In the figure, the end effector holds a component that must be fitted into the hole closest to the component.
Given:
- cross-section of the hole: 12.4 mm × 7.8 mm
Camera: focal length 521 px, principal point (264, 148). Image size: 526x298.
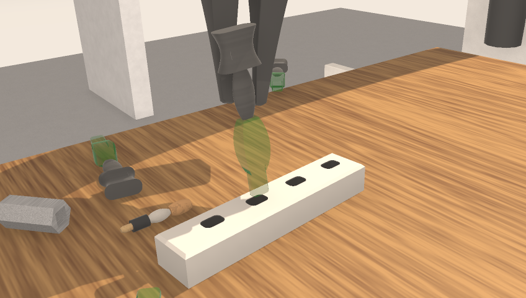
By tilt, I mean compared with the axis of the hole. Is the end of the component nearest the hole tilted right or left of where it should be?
right

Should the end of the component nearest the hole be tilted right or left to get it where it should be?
left

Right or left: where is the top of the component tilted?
left

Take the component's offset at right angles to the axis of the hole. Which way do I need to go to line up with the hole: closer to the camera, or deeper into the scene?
Closer to the camera.

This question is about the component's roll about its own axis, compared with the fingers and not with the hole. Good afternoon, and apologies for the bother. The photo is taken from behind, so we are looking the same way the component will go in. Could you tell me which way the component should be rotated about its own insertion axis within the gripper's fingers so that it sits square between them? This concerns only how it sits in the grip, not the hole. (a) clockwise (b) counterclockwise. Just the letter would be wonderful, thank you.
a

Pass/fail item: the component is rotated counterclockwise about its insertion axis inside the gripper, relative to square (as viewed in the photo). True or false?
True

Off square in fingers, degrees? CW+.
-13°

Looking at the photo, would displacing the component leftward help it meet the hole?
Yes
